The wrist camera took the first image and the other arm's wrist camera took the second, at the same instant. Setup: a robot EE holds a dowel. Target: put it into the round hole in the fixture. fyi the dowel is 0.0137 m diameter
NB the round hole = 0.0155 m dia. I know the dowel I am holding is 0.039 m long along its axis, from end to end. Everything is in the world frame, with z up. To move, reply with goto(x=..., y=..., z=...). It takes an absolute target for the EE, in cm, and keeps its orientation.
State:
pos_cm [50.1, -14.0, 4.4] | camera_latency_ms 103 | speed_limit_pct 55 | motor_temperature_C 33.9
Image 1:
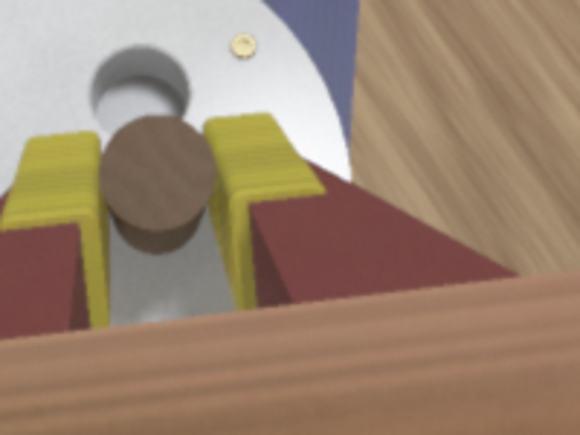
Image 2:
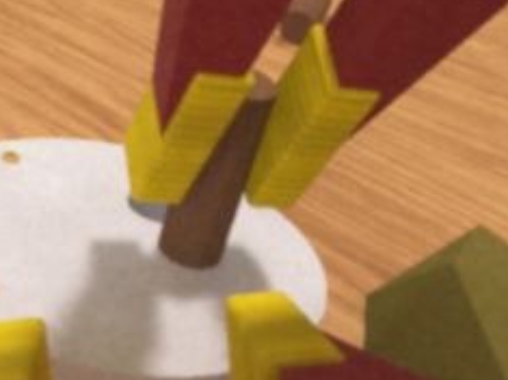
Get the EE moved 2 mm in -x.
goto(x=49.9, y=-14.0, z=4.4)
